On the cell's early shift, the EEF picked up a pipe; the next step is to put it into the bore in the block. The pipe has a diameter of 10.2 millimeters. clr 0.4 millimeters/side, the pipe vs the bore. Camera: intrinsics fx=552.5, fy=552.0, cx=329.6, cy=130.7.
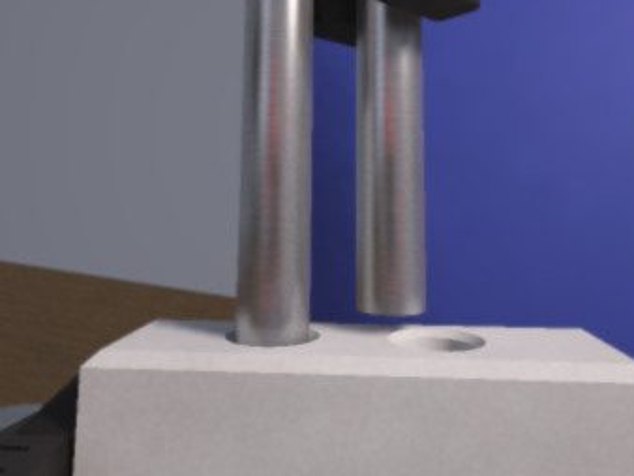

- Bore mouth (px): (436, 339)
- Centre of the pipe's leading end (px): (390, 308)
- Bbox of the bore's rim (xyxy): [395, 330, 477, 349]
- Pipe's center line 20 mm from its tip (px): (389, 172)
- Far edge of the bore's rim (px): (434, 330)
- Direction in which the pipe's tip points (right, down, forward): [-0.01, 0.99, -0.13]

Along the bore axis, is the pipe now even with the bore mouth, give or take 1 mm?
No
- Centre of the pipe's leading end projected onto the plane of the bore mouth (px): (391, 329)
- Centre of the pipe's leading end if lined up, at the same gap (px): (435, 316)

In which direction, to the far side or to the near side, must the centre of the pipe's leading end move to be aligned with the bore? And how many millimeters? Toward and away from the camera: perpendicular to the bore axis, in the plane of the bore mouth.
5.0 mm to the near side

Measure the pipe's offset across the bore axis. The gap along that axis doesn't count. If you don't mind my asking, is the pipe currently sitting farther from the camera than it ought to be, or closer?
farther

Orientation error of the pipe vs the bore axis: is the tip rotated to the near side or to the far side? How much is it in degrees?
0°
